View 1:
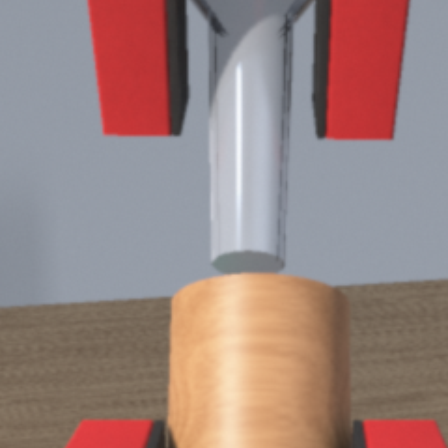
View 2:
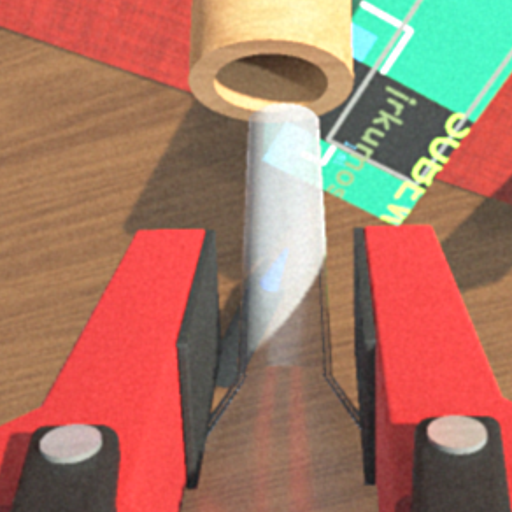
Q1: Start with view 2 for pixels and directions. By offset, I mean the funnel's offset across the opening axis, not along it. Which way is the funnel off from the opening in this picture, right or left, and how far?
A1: Right, 1.6 mm

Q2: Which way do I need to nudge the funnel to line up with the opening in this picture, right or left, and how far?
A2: Left, 1.6 mm
